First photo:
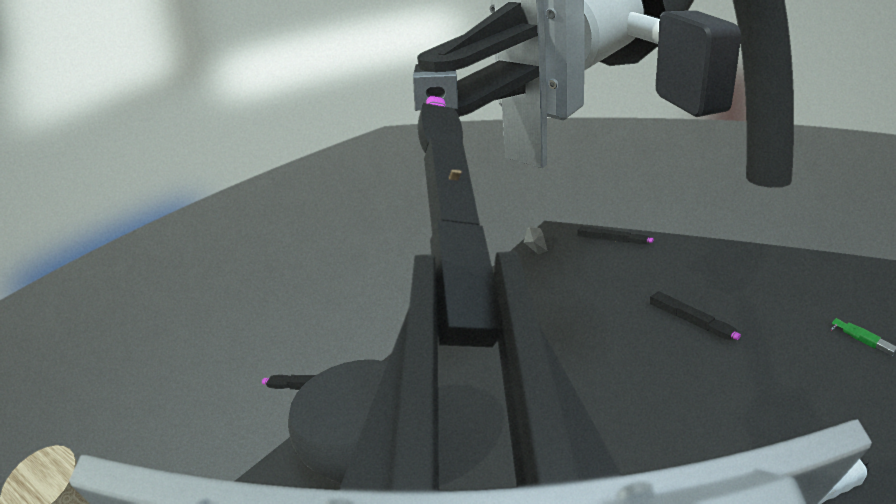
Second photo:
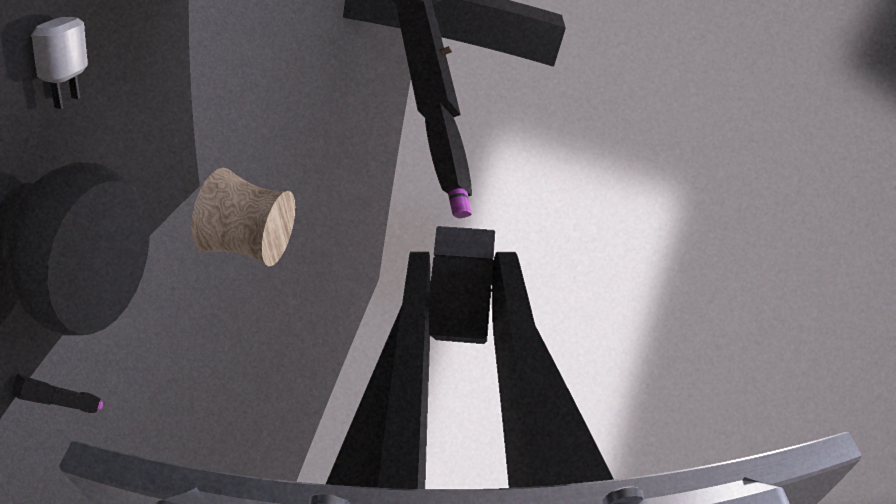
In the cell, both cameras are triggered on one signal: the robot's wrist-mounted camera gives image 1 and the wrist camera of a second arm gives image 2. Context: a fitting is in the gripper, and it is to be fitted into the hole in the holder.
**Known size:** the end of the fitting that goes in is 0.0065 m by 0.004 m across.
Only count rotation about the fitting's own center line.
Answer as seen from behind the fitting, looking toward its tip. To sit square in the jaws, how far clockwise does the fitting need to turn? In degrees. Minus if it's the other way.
-17
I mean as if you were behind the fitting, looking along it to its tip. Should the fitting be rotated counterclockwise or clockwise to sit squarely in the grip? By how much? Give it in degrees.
Counterclockwise, 17 degrees
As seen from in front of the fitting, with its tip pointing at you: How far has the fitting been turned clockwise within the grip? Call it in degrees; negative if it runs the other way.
-17
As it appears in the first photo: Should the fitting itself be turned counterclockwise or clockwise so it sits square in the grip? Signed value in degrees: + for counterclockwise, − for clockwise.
+17
